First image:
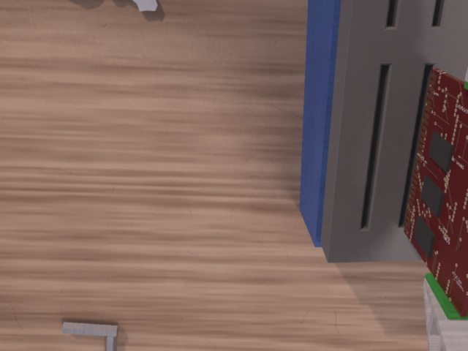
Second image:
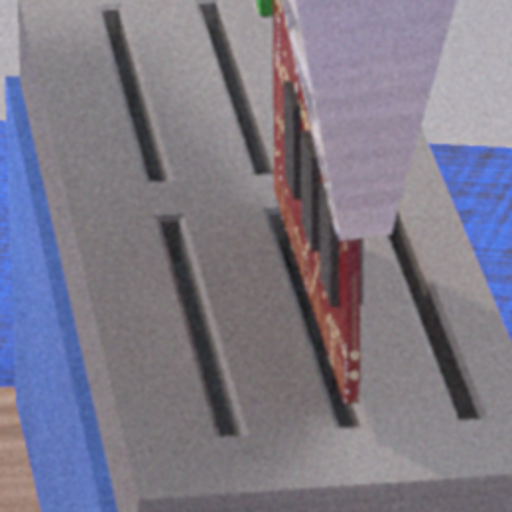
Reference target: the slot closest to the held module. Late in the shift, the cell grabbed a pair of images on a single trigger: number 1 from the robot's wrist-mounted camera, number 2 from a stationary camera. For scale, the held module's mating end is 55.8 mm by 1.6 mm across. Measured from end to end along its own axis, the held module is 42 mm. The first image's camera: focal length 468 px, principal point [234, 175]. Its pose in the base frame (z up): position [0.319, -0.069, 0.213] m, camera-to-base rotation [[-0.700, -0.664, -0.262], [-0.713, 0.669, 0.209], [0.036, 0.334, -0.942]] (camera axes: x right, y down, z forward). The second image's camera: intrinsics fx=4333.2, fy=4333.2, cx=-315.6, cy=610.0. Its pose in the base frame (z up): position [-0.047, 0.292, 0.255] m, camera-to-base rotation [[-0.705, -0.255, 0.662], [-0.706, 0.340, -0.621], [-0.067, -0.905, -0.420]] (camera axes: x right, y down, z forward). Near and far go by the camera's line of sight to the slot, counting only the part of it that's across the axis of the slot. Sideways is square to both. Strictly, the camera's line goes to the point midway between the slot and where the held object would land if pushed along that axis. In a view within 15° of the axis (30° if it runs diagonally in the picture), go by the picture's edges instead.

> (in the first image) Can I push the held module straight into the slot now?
Yes. It's lined up and straight, so guide it straight in.
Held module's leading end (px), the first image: [418, 156]
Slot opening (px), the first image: [415, 153]
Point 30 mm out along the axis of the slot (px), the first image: [459, 196]
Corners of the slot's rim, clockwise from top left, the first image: [426, 65], [434, 65], [405, 228], [399, 228]
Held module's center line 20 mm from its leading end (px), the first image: [446, 183]
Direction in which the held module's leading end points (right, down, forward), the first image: [-0.03, -0.42, 0.91]
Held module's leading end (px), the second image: [314, 293]
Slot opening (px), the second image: [312, 312]
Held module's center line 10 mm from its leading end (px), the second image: [314, 215]
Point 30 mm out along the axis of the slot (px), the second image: [314, 73]
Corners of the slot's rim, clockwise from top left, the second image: [268, 210], [288, 208], [361, 424], [340, 425]
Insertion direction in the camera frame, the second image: [0.06, 0.86, 0.50]
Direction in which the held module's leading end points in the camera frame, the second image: [0.08, 0.86, 0.50]
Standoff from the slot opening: 2 mm
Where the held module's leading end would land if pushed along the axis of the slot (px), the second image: [314, 311]
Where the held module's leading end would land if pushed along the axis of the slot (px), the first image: [415, 153]
